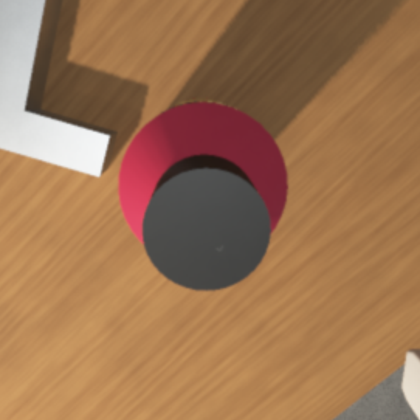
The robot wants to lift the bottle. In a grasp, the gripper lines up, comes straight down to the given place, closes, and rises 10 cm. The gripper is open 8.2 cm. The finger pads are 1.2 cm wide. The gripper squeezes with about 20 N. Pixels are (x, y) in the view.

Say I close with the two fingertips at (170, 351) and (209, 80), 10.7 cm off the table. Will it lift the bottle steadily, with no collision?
Yes.
